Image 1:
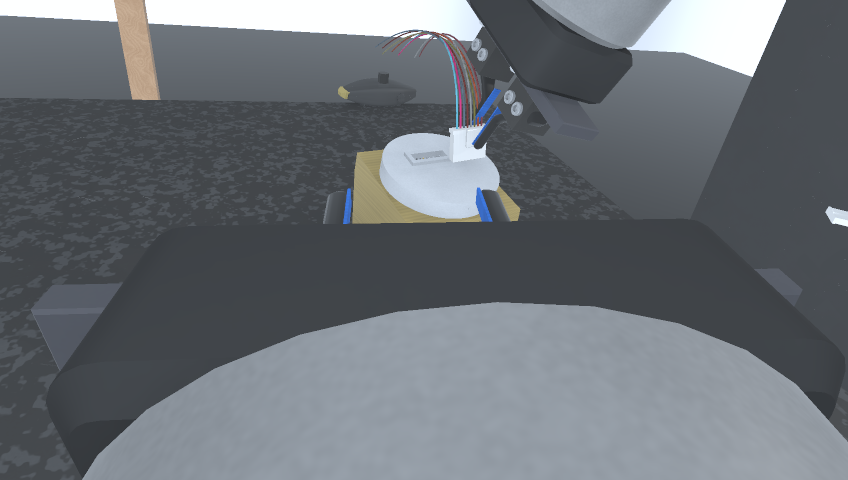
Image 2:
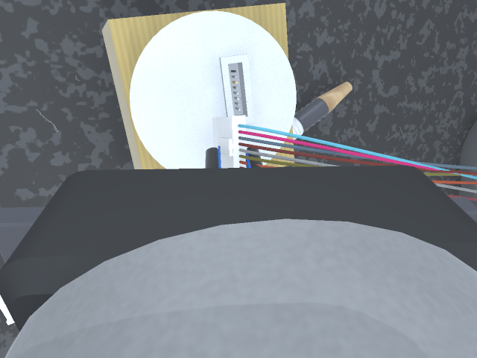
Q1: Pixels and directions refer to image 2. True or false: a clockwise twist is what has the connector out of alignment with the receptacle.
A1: True
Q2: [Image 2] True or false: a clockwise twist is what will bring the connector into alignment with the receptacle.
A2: False
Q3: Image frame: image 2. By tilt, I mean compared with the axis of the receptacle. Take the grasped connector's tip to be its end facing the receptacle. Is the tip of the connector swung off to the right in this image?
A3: No.
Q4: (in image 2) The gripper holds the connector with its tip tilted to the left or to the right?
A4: The tip is tilted to the left.
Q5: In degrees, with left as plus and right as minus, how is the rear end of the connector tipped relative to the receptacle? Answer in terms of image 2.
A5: -13°
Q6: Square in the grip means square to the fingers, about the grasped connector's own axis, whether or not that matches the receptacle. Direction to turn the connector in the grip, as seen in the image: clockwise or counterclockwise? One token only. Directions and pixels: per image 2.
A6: clockwise
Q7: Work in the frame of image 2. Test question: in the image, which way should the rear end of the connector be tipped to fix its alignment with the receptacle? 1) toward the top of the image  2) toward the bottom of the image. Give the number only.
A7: 2
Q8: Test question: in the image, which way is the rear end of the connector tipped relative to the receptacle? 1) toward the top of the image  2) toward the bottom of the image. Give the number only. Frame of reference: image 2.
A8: 1
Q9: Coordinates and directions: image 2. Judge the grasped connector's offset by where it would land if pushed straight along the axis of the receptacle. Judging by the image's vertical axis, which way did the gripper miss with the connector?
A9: Down
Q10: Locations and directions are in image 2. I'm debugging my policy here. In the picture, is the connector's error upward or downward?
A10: Downward
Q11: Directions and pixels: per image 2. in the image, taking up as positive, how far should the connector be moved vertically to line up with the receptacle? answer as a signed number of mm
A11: +18.6 mm
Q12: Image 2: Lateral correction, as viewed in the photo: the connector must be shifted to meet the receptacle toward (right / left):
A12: Right
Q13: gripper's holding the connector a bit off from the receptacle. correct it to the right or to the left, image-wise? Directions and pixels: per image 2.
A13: to the right
